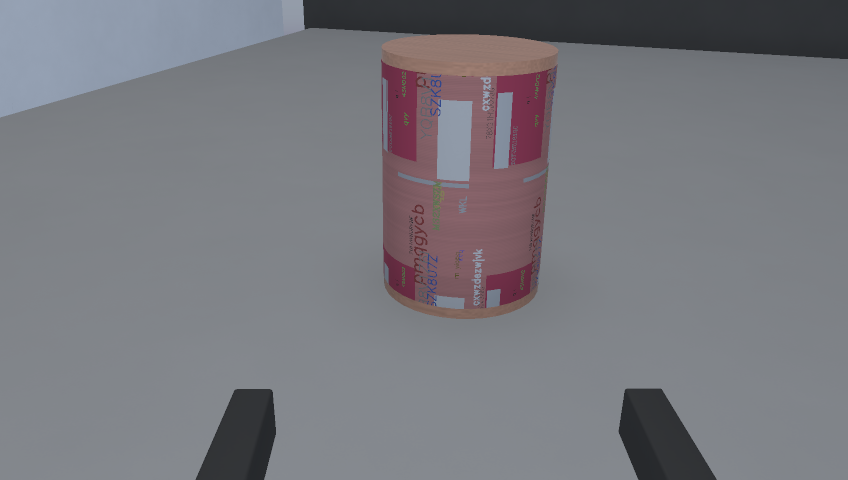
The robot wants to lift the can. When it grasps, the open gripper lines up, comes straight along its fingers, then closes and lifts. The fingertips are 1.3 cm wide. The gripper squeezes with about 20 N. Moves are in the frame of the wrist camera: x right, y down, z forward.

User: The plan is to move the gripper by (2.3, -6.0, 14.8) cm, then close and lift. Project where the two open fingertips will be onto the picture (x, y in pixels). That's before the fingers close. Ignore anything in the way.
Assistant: (398, 191) and (582, 192)

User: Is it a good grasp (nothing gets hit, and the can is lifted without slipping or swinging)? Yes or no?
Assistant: No
